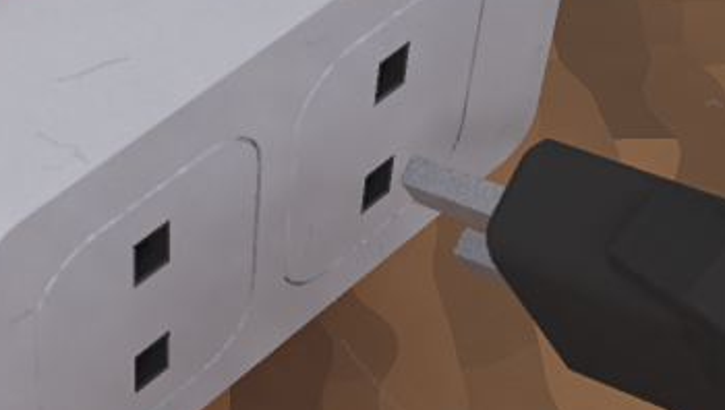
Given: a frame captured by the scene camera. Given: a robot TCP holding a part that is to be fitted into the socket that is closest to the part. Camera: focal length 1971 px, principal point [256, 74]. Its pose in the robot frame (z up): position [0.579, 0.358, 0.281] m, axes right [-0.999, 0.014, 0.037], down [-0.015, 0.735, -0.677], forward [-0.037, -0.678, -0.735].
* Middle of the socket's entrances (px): [384, 130]
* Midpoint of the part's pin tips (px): [439, 214]
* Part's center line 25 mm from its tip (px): [609, 278]
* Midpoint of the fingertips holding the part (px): [654, 297]
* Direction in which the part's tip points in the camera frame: [-0.79, -0.28, 0.55]
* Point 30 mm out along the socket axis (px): [564, 264]
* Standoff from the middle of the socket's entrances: 11 mm
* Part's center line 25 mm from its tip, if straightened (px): [590, 328]
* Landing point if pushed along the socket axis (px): [376, 167]
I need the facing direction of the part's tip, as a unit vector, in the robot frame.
[0.77, -0.59, -0.24]
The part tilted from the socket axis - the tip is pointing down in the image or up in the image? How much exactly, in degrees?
Down, 15°
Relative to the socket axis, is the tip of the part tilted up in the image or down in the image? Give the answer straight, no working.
Down
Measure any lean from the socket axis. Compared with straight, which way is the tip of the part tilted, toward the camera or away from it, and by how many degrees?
Away from the camera, 7°
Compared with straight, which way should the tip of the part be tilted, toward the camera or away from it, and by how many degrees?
Toward the camera, 7°
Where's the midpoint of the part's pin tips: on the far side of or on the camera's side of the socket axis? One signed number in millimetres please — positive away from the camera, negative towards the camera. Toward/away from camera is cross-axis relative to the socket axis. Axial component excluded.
5
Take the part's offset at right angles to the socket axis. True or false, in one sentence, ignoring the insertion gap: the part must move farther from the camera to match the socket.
False, it must not move farther from the camera.
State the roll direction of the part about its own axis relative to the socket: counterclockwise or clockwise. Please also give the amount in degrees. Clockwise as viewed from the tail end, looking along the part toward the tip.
Counterclockwise, 24°
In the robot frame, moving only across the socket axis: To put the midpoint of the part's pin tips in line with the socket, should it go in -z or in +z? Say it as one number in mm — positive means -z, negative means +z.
-7
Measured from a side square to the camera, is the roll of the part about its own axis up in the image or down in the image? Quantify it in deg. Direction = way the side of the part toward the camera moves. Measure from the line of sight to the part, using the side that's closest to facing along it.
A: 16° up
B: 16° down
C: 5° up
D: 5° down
A
